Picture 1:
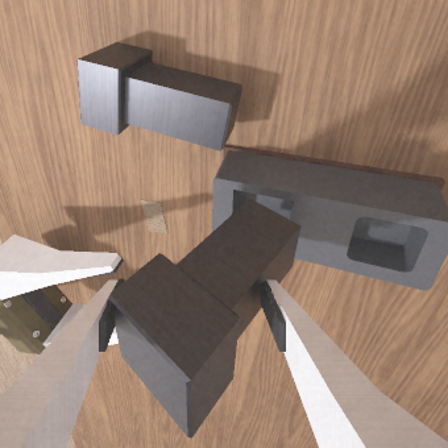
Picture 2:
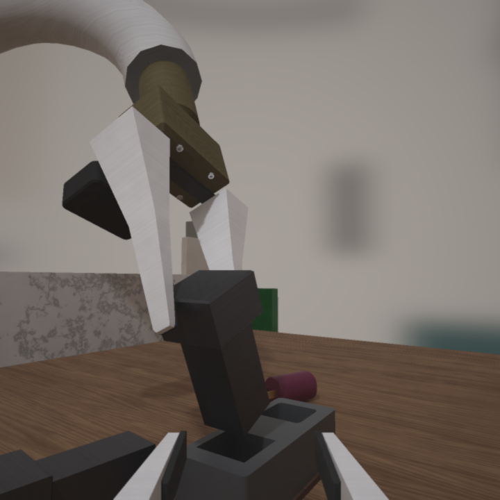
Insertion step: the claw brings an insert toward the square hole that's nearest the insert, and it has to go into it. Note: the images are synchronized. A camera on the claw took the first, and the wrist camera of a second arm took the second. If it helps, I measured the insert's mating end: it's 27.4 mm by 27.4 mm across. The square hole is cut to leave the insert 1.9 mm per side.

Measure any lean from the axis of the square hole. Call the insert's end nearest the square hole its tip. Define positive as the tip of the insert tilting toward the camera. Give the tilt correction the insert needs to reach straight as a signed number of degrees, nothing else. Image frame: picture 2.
19.5
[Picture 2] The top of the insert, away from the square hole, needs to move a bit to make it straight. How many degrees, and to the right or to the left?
13.0° to the right
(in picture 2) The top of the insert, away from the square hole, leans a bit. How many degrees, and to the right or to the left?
13.0° to the left
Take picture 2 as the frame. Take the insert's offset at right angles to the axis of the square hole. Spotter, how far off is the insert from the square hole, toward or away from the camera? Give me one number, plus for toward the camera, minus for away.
-8.6 mm
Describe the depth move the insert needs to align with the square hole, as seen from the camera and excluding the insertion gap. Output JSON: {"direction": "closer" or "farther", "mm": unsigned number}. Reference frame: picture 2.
{"direction": "closer", "mm": 8.6}
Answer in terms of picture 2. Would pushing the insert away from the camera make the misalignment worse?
Yes
